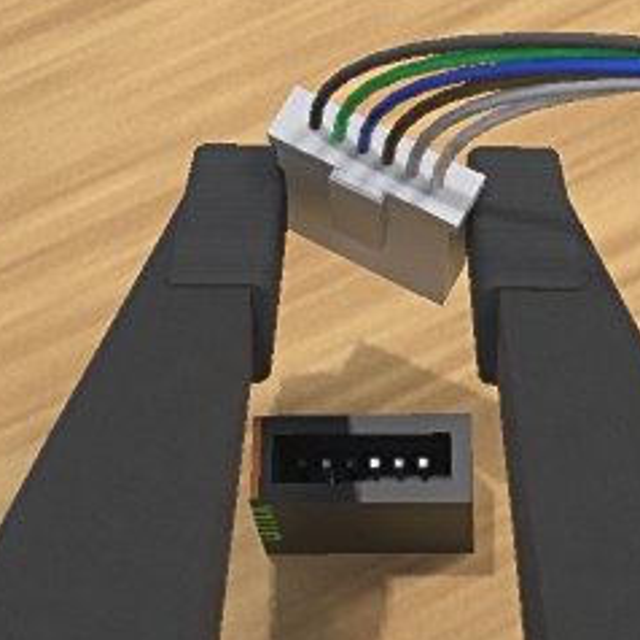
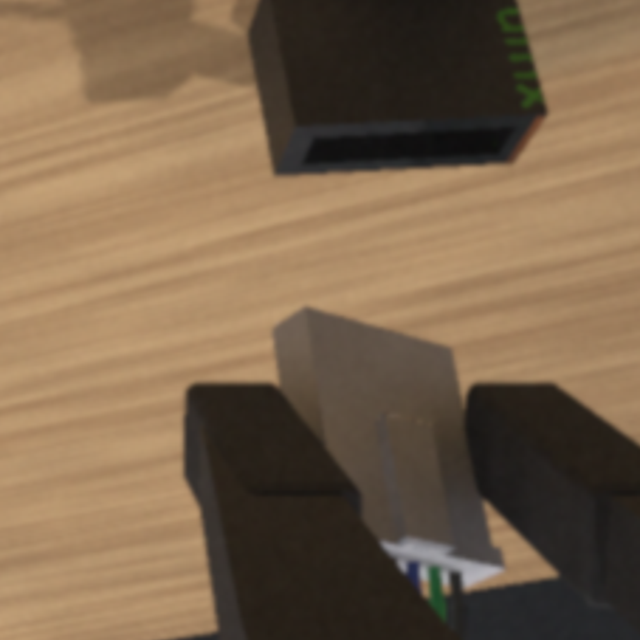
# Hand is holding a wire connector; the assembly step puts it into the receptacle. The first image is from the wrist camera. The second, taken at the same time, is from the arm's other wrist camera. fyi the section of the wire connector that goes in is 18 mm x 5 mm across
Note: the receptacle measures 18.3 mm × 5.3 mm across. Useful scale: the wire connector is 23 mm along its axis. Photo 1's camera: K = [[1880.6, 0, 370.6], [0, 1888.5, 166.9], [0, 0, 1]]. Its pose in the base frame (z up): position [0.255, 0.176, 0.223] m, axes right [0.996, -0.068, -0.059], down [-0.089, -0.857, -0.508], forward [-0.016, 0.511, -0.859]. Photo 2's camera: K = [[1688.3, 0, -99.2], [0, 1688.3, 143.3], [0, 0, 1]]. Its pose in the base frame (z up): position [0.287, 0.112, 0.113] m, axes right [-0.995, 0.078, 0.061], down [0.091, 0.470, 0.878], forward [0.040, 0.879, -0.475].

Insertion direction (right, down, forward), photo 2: [-0.06, -0.88, 0.47]
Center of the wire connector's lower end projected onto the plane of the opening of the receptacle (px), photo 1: [380, 295]
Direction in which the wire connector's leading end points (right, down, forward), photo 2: [0.00, -0.82, 0.57]
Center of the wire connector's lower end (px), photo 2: [362, 335]
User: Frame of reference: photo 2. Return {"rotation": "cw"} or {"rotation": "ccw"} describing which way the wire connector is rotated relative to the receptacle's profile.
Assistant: {"rotation": "cw"}
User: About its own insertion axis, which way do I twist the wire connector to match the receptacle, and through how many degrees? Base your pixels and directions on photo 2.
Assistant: Counterclockwise, through 27 degrees.
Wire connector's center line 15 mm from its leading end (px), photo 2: [387, 481]
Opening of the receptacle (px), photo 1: [361, 457]
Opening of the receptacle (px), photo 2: [407, 146]
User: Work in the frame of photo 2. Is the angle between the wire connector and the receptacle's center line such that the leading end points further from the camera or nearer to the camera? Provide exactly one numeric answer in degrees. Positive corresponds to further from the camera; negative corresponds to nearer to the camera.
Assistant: 7
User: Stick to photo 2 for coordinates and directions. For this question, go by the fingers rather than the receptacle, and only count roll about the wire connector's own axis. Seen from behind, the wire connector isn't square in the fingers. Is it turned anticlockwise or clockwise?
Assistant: clockwise
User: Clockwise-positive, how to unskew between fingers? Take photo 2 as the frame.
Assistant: -27°
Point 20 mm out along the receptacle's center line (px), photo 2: [456, 354]
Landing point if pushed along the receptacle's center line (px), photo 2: [341, 234]
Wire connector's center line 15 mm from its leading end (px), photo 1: [375, 188]
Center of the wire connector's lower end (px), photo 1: [374, 247]
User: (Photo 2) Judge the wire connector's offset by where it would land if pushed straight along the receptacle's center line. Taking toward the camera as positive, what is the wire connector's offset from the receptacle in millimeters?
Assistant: -16.7 mm
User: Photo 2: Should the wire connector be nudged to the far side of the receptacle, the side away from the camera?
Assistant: No
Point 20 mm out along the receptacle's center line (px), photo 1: [347, 376]
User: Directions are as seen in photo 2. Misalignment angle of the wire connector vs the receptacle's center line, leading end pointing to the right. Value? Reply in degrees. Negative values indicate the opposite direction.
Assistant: 1
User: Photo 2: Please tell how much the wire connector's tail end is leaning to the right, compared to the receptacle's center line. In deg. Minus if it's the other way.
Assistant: -1
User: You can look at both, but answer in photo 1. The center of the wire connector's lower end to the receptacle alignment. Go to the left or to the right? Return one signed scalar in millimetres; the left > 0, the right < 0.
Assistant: 4.3
